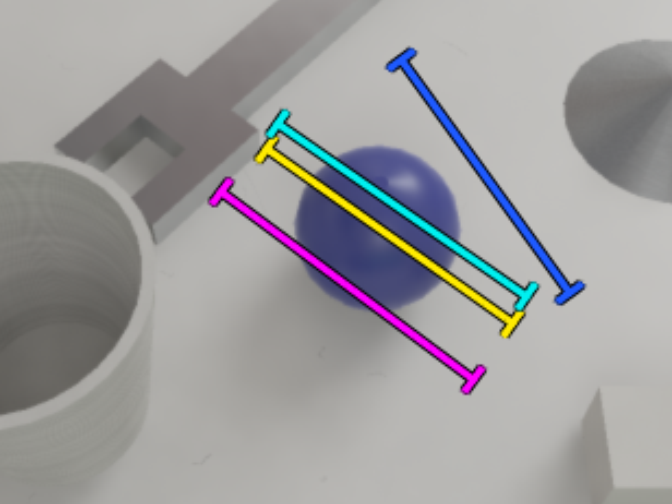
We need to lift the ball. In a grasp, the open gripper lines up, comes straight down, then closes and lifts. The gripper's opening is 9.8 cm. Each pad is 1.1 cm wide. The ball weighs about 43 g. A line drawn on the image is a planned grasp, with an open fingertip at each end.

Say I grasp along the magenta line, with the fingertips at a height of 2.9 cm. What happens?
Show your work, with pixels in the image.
Open fingertips: (221, 191) and (473, 379)
Way in: clear.
The fingers overlap it by 1.5 cm from their tips.
They only catch its edge, so the first finger pushes it aside.
Answer: A finger catches its edge, and pushes it aside.
